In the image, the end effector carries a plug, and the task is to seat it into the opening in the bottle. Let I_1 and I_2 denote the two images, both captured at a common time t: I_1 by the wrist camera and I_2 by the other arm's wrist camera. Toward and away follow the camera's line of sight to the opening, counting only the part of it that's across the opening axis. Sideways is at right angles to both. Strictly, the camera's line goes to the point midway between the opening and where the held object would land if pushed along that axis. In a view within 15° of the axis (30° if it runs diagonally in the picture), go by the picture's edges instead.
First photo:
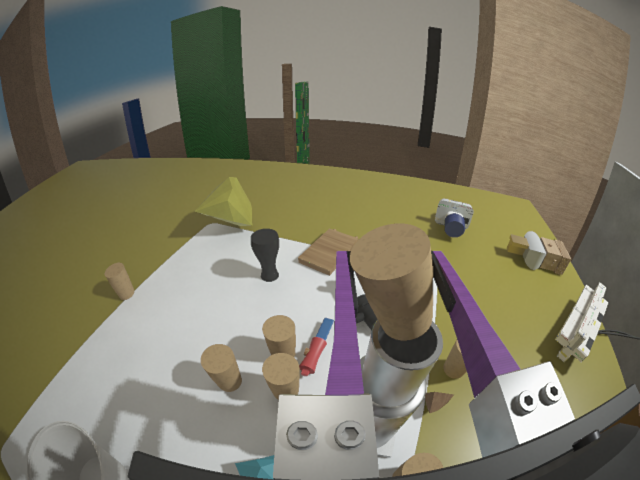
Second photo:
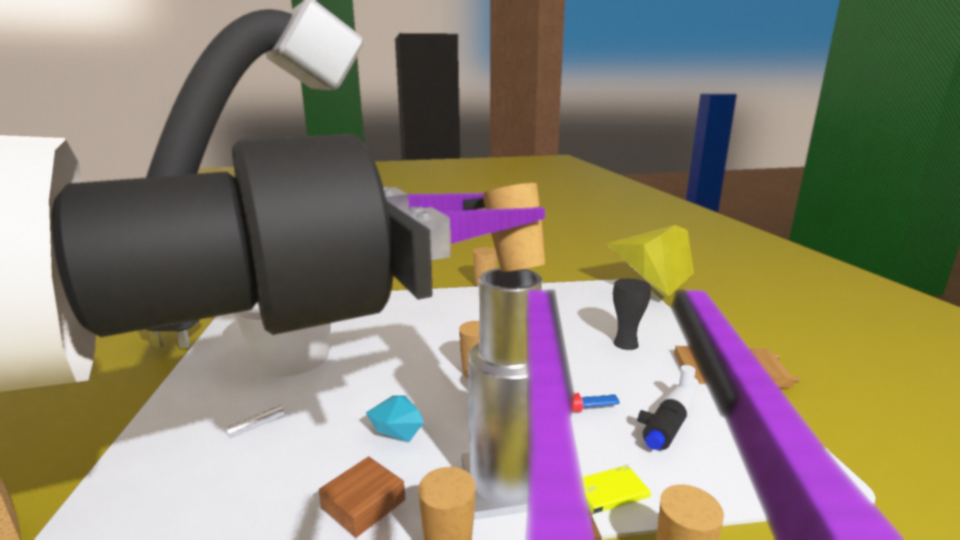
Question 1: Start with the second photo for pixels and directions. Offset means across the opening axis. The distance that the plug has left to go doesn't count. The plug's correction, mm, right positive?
-5.6 mm
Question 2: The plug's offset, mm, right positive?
5.6 mm
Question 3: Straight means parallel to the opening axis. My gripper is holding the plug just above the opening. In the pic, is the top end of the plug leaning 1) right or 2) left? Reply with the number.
2
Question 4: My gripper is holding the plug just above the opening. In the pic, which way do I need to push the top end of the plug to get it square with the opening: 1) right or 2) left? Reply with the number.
1
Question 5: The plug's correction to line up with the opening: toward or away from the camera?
Toward
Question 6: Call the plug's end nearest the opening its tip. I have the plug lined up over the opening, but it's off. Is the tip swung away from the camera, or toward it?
Toward the camera.
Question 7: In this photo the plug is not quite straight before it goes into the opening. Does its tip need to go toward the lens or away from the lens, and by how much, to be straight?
Away from the lens, 18°
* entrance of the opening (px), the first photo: (408, 337)
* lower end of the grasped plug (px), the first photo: (406, 317)
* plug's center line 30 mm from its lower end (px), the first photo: (393, 263)
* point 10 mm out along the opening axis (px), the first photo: (414, 321)
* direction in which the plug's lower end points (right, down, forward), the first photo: [0.35, 0.76, 0.55]
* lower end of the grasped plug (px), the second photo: (523, 267)
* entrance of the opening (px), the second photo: (510, 277)
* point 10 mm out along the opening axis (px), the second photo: (510, 257)
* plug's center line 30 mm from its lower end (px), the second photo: (511, 202)
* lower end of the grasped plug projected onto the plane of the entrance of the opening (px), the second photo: (522, 275)
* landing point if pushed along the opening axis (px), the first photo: (404, 323)
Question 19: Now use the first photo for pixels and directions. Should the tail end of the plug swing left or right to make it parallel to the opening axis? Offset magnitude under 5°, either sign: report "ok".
right
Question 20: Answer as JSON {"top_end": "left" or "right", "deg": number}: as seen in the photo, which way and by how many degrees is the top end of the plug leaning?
{"top_end": "left", "deg": 18}
